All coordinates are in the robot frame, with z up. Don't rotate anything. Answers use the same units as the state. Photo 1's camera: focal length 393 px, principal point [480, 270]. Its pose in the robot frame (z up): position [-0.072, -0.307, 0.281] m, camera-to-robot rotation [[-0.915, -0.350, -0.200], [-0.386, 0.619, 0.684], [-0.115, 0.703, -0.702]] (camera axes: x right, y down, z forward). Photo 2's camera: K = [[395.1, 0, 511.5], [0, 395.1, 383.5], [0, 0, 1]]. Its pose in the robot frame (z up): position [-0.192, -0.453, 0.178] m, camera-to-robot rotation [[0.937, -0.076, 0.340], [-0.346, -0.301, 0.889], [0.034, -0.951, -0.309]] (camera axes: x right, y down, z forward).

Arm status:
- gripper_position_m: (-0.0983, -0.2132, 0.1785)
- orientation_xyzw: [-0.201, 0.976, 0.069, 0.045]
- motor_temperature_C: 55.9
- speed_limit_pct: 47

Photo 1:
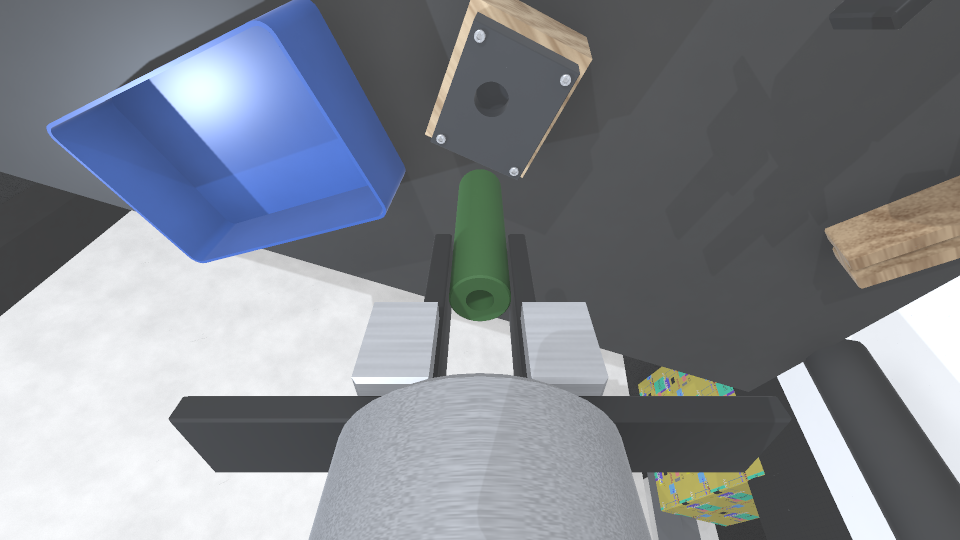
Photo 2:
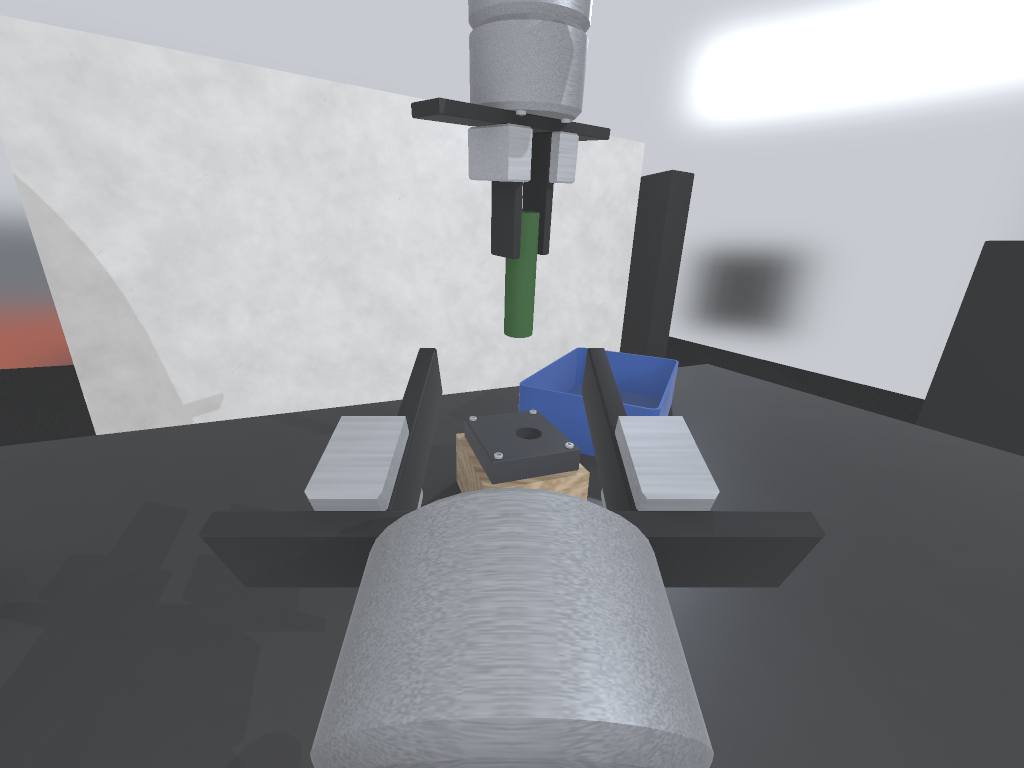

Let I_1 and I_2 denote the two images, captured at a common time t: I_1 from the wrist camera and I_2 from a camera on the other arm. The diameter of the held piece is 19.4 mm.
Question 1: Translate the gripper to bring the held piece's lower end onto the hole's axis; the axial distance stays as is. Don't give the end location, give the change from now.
(0.0065, -0.0111, 0.0000)
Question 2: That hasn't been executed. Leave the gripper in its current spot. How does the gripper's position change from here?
(0.0000, 0.0000, 0.0000)
